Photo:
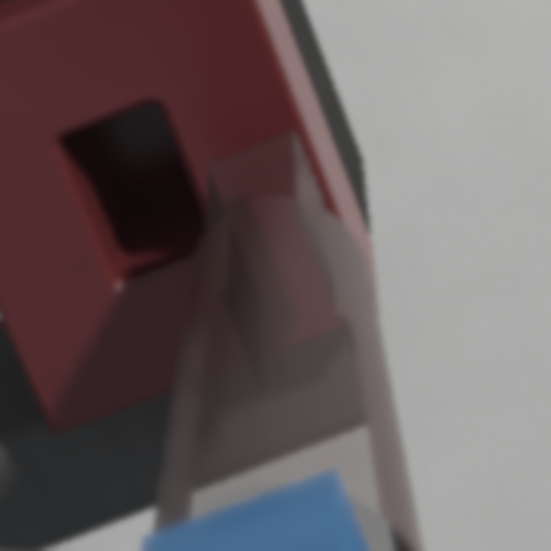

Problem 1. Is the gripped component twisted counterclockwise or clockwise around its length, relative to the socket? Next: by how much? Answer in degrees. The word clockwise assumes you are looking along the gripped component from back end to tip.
0.0 degrees
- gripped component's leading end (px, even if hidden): (278, 213)
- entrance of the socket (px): (137, 196)
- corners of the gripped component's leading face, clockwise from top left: (210, 164), (294, 132), (344, 261), (262, 291)
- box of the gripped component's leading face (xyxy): [210, 132, 344, 291]
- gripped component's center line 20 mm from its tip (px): (281, 348)
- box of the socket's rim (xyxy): [55, 102, 217, 287]
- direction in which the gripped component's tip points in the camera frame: [0.01, -0.52, 0.85]
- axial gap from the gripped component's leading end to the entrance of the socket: 3 mm
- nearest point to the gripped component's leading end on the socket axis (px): (135, 216)
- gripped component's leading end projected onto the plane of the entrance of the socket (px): (277, 193)
